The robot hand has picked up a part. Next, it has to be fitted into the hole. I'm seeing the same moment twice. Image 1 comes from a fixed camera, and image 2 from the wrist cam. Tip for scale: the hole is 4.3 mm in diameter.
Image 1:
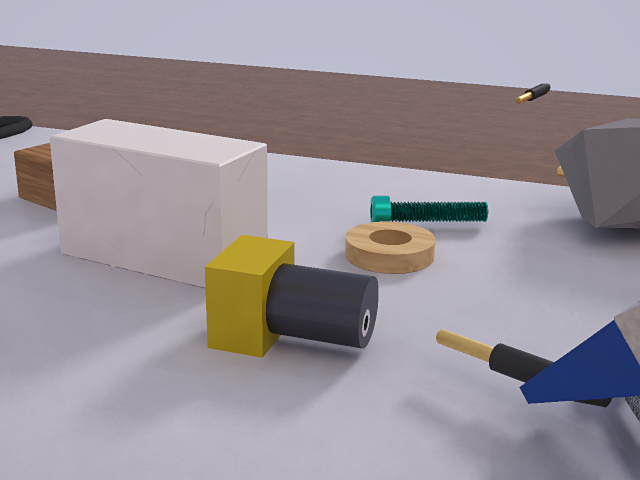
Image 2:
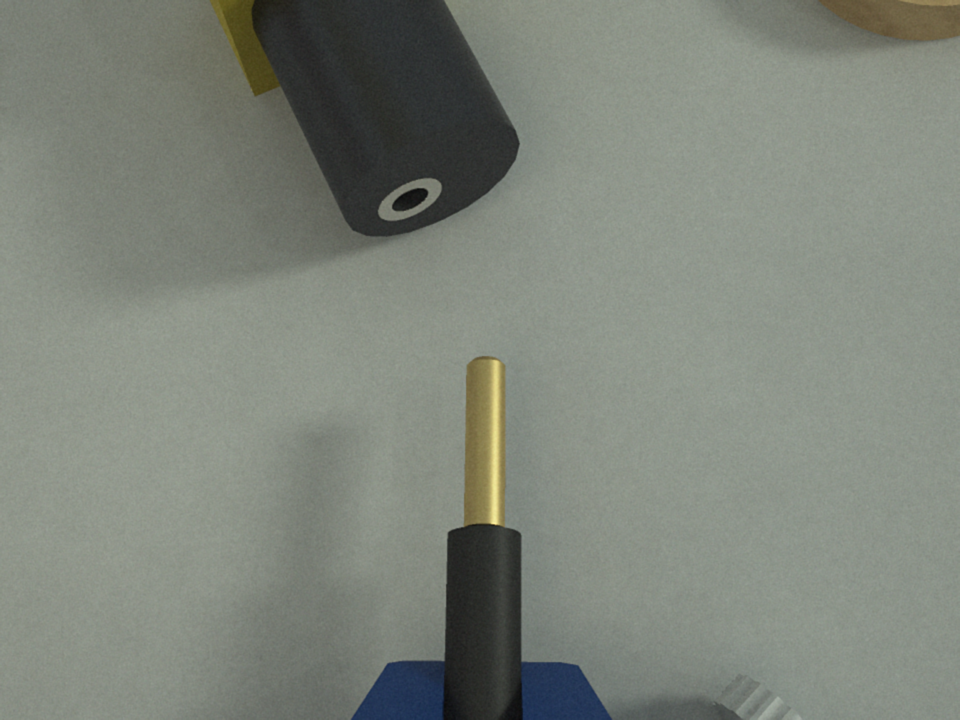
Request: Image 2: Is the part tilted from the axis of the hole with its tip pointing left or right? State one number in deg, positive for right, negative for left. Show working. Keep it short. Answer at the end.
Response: Tip at (486, 361)
30 mm back along its center line: (482, 661)
If it were straight, that would be at (622, 631)
The difference has a component of 136.5 px left
At about 10.7 px/mm, that's 136.5 / 10.7 = 12.8 mm
Its back end leans asin(12.8 / 30) = 25° that way, so its tip points right
Answer: 25
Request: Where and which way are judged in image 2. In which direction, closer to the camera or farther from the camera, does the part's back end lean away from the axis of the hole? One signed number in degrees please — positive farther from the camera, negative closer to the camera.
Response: -6
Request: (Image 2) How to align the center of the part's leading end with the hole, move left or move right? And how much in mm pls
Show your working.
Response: Tip at (486, 361), hole at (410, 199)
Gap along the axis ≈ 20.1 mm
Pushed straight in, it lands at (405, 201)
Its miss has a component of 4.5 px left
Scale that way ≈ 9.33 px/mm
Offset = 4.5 / 9.33 = 0.5 mm
Answer: 0.5 mm right
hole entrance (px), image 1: (365, 322)
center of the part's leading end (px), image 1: (439, 335)
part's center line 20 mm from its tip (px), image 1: (503, 359)
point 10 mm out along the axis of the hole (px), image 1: (401, 328)
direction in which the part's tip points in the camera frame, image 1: [-0.72, -0.23, 0.66]
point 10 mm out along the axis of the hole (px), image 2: (448, 276)
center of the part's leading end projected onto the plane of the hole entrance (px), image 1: (365, 323)
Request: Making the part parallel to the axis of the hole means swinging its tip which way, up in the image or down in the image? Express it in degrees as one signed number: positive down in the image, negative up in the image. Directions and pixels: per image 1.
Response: 9
